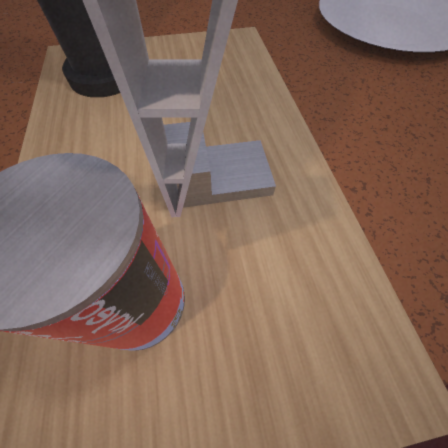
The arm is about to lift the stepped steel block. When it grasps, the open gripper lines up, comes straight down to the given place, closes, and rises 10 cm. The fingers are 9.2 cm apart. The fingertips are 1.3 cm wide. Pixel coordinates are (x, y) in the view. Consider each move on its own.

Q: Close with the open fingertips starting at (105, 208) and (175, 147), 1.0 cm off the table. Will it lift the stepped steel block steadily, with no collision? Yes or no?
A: No

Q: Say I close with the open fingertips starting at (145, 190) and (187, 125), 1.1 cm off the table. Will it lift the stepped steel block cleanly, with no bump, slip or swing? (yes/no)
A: no

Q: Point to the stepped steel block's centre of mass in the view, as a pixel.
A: (201, 167)

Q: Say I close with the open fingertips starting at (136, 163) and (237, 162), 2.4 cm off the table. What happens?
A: It's held firmly, and lifts cleanly.

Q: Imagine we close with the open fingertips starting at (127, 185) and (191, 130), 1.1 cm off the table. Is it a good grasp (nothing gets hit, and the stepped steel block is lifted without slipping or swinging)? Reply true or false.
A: false

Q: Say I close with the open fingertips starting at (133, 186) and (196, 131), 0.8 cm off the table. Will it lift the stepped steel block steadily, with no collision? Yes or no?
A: No

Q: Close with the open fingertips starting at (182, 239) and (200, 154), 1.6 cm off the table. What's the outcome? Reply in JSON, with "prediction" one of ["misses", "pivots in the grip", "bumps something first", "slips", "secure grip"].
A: {"prediction": "bumps something first"}
